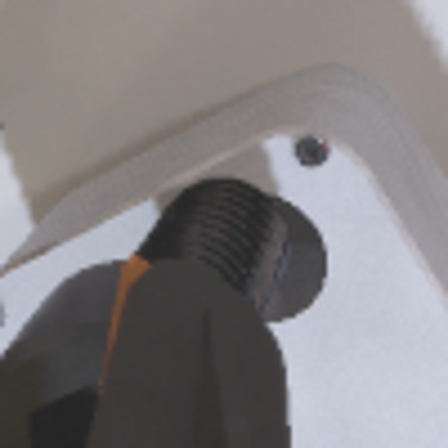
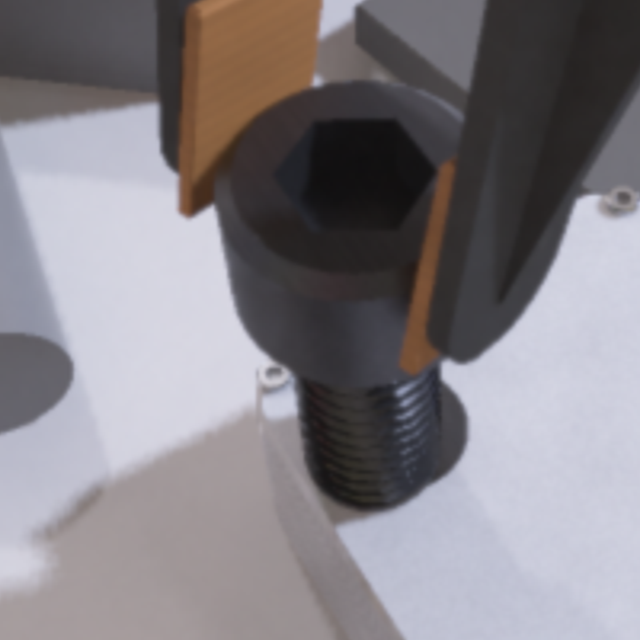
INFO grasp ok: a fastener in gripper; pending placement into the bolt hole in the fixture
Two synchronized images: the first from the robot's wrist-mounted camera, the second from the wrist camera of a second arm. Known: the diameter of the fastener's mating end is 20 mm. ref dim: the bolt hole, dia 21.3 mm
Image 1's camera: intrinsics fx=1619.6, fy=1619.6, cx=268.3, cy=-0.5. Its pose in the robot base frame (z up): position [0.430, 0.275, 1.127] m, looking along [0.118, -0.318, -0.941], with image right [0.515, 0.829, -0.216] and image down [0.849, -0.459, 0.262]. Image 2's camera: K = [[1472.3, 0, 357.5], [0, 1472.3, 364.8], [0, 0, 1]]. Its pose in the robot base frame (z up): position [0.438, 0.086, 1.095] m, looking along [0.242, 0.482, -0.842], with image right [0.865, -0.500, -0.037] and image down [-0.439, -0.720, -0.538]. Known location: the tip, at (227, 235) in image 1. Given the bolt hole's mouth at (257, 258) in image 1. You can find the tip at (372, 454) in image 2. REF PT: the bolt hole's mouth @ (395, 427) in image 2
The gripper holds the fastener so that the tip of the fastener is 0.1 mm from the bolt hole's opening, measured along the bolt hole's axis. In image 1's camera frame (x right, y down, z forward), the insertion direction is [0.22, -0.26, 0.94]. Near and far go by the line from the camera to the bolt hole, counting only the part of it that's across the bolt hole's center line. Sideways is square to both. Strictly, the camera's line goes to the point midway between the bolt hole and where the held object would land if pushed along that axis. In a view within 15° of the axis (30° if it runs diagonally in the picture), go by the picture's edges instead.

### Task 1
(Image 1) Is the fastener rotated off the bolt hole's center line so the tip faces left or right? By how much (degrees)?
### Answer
0 degrees
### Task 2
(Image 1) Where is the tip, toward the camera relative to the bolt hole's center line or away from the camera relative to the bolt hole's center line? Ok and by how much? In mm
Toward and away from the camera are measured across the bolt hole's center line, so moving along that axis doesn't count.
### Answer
0.9 mm toward
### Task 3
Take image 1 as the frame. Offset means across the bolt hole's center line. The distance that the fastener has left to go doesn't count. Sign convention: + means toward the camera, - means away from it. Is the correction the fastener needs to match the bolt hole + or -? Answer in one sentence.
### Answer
The correction is -.
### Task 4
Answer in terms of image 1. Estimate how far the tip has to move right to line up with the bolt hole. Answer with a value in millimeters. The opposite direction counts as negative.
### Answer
5.5
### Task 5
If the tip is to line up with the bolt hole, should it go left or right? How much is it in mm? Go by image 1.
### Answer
5.5 mm right
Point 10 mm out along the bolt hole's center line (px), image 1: (242, 287)
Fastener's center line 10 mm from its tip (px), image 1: (211, 263)
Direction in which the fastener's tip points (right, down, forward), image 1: [0.22, -0.26, 0.94]
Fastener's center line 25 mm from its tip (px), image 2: (366, 359)
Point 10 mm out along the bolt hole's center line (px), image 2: (394, 391)
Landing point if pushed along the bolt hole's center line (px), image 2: (372, 454)
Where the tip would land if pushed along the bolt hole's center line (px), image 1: (228, 235)
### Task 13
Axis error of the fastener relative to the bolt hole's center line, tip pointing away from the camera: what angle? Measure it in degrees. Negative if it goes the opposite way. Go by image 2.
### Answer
0
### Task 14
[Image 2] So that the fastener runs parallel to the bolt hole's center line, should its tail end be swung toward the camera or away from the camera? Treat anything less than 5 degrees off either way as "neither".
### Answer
neither
